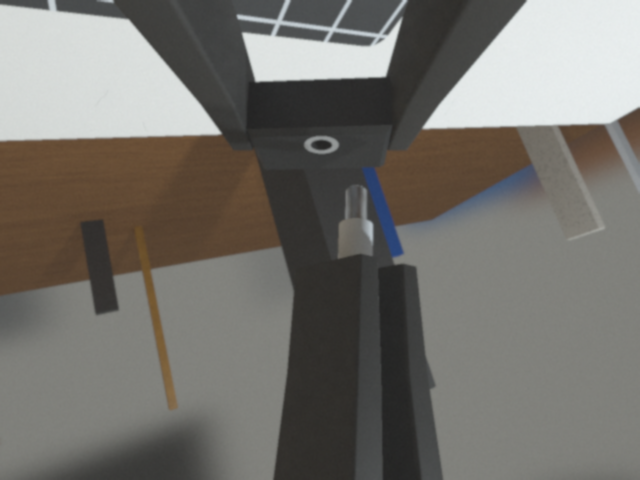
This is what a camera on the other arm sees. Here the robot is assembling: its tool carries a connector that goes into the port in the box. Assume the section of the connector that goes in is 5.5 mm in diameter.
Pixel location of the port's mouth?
(321, 145)

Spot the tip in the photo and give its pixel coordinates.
(356, 188)

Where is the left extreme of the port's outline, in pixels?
(310, 145)

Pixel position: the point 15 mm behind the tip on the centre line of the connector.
(355, 239)

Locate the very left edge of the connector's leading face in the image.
(349, 188)

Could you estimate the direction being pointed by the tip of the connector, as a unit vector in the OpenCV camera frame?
[0.05, -0.92, 0.38]

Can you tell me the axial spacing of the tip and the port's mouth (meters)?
0.0112 m

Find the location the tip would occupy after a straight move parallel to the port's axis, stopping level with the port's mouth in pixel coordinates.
(355, 151)

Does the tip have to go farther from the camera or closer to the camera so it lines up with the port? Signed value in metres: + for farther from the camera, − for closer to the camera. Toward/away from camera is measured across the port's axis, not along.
-0.0040

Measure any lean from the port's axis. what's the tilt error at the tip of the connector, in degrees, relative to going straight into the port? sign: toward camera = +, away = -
-7°

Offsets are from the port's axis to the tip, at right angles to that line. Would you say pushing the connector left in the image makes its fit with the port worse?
No

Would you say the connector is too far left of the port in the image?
No
